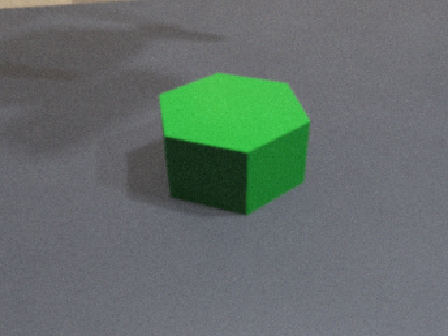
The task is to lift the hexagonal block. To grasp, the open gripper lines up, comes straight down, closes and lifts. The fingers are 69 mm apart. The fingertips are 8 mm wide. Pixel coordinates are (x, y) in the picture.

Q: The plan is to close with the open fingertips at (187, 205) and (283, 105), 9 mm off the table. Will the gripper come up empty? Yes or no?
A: No
